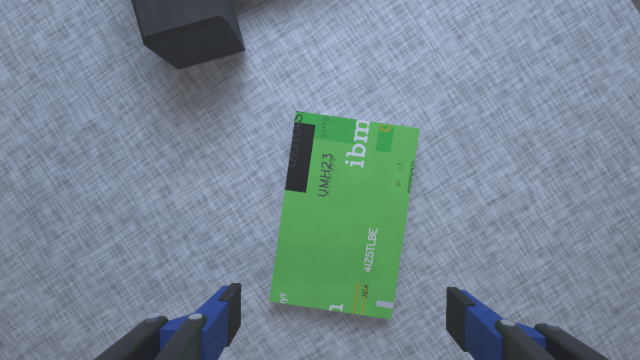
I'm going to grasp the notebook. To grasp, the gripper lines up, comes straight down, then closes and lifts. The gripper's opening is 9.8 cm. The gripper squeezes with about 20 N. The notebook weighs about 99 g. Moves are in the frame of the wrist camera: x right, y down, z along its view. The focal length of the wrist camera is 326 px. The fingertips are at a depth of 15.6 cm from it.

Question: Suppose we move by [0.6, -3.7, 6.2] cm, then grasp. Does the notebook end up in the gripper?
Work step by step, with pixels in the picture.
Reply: Open fingertips: [271, 213] and [418, 216]
Their height above the table: 1.4 cm
Way in: clear.
Between the pads: nothing. They close 0.3 cm short of it.
Answer: No
